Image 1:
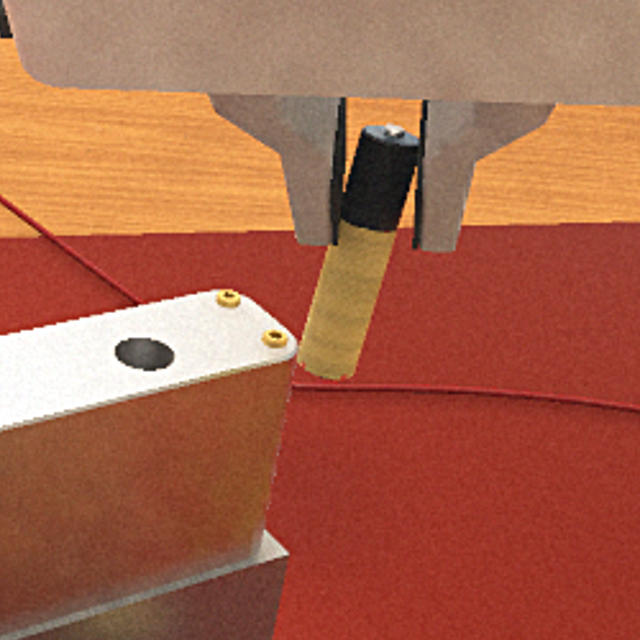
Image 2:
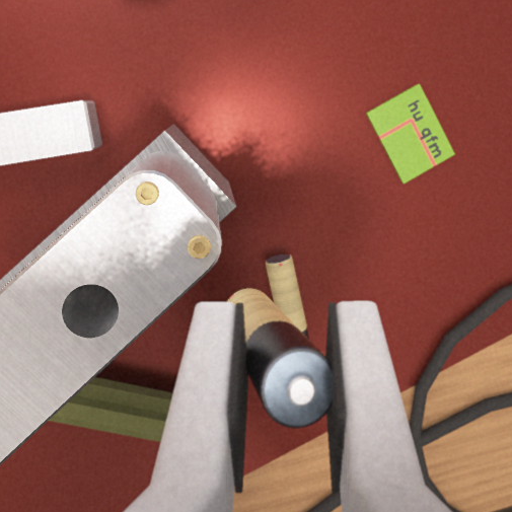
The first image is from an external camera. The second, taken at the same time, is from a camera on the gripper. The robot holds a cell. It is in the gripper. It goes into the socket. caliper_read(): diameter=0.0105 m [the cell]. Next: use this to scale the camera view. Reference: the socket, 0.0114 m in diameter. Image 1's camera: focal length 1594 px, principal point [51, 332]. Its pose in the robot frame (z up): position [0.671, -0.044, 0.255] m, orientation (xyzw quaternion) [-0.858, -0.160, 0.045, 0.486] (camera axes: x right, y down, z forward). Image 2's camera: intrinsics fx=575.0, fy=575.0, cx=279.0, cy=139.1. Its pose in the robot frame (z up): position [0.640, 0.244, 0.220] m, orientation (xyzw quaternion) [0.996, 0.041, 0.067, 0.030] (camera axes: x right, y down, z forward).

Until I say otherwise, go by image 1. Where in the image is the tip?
[324, 367]
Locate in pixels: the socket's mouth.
[144, 353]
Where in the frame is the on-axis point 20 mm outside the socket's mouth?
[156, 258]
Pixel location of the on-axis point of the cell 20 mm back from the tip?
[354, 265]
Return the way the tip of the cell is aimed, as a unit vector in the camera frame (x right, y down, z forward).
[-0.19, 0.89, 0.42]
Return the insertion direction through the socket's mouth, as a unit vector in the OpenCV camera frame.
[-0.08, 0.85, 0.52]
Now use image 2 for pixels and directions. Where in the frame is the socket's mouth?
[90, 311]
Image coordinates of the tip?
[248, 313]
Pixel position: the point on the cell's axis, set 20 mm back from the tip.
[266, 339]
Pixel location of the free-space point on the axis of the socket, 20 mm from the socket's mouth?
[67, 352]
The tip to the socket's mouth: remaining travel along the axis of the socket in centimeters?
0.47 cm
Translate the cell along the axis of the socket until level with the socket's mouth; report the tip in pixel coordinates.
[246, 305]
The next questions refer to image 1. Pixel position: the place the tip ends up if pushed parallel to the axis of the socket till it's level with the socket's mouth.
[320, 389]
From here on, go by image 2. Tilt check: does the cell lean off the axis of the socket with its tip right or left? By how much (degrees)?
3.2 deg left
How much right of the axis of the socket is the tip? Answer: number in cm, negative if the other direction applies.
3.20
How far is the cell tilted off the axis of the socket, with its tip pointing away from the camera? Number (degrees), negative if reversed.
8.5
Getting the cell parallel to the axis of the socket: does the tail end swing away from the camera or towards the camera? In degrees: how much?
8.5 deg away
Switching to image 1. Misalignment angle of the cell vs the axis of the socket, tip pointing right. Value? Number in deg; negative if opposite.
-5.0
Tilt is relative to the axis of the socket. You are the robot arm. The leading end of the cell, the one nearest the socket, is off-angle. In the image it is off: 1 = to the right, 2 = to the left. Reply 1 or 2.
2
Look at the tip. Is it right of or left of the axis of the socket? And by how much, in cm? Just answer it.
3.23 cm right
